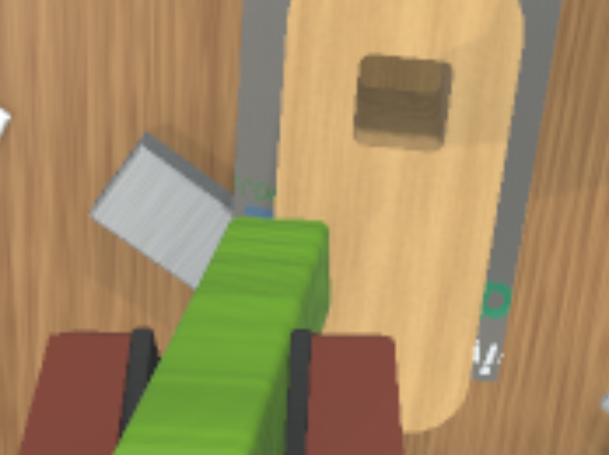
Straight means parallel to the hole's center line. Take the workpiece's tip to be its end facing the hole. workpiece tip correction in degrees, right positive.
-5
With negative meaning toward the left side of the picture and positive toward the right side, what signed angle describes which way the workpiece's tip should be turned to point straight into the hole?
-5°
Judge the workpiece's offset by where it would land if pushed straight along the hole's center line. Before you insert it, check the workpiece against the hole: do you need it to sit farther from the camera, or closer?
Closer
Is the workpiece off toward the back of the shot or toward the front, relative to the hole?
Toward the back
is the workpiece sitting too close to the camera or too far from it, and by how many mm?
too far from the camera, 8 mm
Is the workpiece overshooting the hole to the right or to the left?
left
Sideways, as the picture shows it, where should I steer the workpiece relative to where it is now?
Further right
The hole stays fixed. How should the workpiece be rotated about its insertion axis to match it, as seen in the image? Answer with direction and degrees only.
clockwise 6 degrees
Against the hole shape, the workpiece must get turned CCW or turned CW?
CW
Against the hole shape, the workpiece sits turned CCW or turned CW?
CCW
